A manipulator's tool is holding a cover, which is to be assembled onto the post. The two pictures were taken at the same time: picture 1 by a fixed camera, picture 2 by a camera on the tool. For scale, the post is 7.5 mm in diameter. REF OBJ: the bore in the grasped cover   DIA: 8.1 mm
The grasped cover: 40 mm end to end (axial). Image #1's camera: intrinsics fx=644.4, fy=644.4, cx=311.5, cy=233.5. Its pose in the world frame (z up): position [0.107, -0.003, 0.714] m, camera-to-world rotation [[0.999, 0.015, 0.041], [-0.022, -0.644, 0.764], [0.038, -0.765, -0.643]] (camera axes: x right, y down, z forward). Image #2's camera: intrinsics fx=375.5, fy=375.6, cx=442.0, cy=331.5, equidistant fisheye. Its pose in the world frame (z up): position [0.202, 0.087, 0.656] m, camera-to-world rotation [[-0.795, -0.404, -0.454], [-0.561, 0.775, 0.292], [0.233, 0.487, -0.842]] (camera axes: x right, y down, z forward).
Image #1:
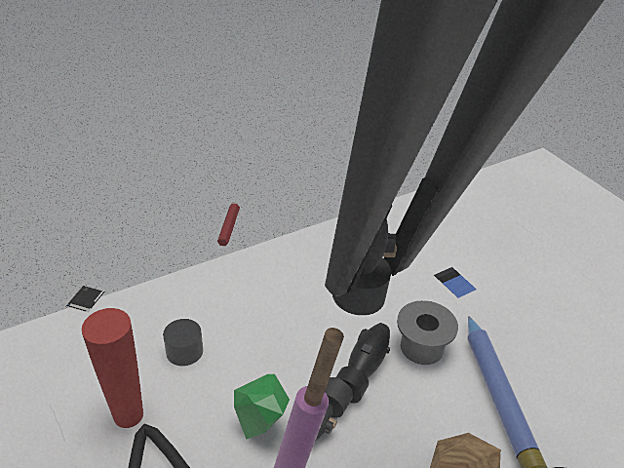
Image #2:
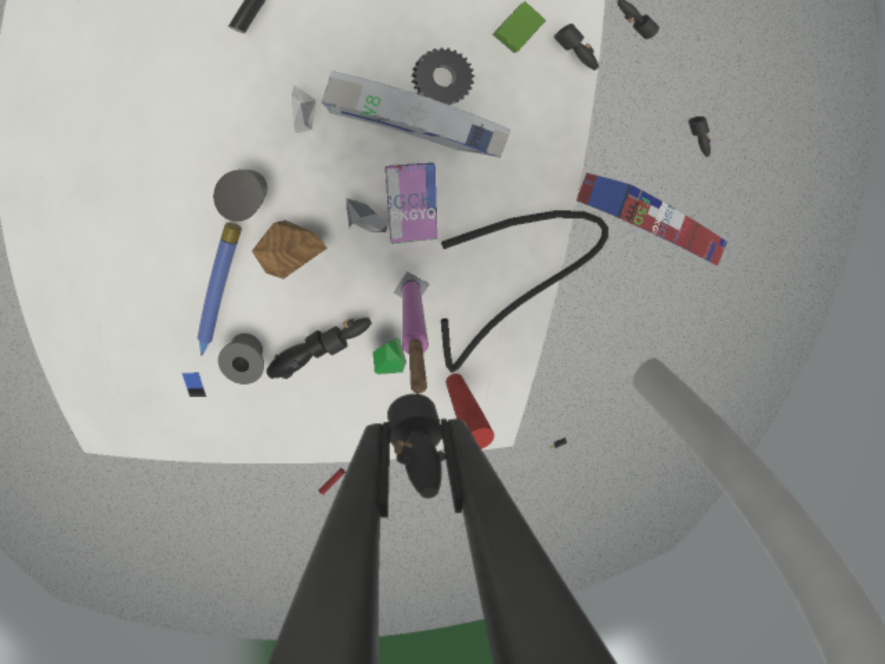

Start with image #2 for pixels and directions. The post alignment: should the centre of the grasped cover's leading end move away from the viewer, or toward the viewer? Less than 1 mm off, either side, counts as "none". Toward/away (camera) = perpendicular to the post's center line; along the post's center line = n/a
Away
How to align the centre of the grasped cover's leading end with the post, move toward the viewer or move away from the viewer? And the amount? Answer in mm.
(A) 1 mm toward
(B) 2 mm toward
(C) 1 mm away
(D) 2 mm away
D
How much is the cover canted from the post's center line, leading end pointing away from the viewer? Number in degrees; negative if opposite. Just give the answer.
-3
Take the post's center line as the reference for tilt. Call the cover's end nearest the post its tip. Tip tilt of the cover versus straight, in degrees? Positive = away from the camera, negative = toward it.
-3°
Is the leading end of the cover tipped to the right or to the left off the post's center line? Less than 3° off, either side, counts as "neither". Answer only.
Left
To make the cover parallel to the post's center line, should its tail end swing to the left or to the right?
Left
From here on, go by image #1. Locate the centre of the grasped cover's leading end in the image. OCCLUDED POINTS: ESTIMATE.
[358, 296]
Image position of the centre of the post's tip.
[334, 335]
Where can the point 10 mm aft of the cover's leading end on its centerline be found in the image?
[362, 276]
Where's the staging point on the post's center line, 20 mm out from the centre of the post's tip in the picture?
[346, 298]
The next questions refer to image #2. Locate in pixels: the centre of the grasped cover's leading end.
[411, 412]
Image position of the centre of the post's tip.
[418, 386]
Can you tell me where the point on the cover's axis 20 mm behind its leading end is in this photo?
[419, 448]
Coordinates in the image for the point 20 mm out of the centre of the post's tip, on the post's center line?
[421, 413]
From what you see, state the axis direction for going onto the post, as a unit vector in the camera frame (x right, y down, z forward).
[-0.10, -0.41, 0.90]
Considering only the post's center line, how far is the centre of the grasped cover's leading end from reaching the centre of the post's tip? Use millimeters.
21 mm
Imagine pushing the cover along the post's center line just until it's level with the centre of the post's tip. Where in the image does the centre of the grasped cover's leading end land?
[410, 383]
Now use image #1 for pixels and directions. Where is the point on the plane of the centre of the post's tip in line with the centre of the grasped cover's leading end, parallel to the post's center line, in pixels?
[344, 334]
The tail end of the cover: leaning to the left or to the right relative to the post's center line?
Left
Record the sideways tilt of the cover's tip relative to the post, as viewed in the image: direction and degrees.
Right, 6°
